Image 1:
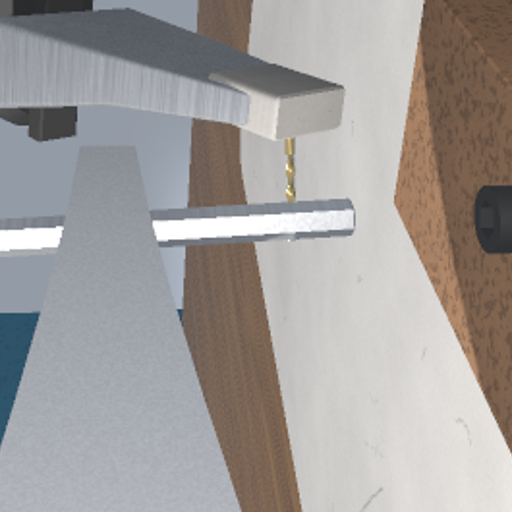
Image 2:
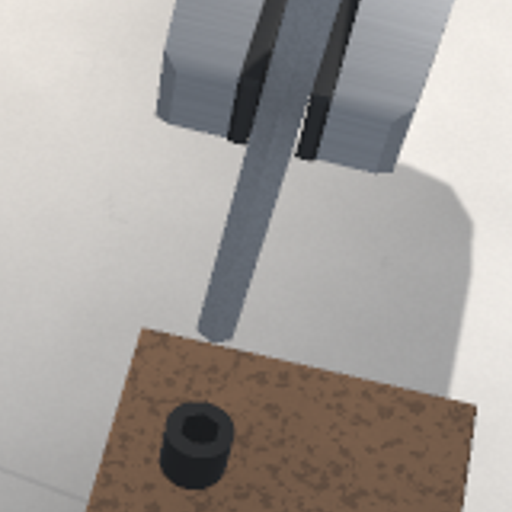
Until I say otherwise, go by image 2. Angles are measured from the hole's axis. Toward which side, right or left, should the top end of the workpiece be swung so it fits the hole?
left
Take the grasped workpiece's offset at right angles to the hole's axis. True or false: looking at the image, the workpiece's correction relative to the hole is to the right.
True
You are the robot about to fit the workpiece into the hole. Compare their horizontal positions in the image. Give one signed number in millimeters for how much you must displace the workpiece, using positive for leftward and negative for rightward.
-0.7 mm
